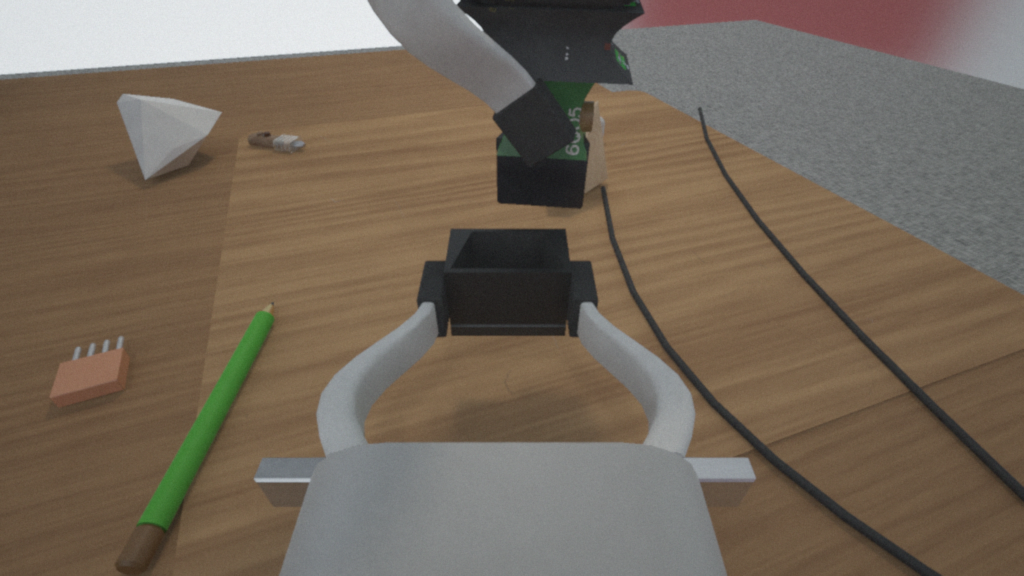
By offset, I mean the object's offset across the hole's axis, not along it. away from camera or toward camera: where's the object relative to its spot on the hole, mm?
away from camera, 32.7 mm
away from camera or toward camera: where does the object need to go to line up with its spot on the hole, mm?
toward camera, 32.7 mm
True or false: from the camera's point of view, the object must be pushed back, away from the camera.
False
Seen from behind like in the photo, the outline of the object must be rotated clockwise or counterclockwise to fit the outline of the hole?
counterclockwise
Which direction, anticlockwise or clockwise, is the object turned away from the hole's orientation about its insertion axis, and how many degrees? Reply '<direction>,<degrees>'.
clockwise,6
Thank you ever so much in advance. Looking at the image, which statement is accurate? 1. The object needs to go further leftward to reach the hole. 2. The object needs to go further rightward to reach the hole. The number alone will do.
1
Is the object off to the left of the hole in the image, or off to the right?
It's off to the right.
